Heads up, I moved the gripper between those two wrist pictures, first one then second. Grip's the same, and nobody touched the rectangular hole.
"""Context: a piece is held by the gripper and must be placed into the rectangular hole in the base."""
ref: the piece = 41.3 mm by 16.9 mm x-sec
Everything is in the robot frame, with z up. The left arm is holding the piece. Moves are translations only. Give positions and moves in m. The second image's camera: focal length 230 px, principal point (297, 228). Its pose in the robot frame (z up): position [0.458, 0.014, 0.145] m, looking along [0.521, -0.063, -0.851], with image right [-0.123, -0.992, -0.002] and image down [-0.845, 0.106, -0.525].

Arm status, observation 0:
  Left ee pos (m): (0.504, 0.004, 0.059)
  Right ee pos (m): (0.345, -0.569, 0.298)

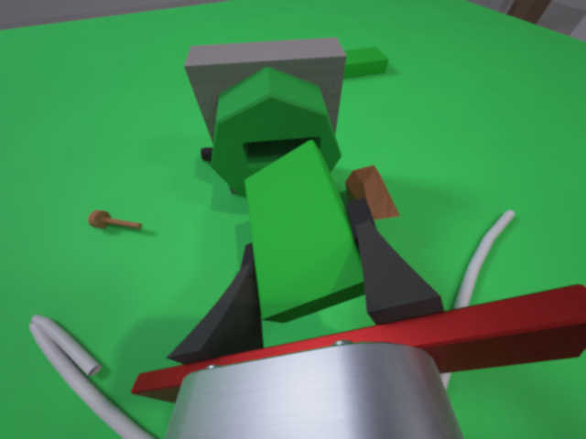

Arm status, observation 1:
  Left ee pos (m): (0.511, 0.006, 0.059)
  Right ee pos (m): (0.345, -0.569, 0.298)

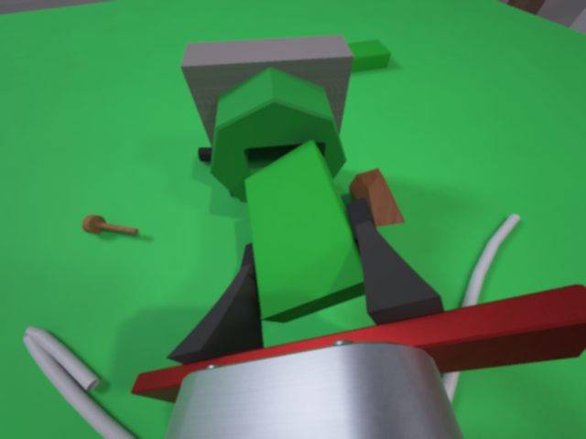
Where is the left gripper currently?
(0.511, 0.006, 0.059)
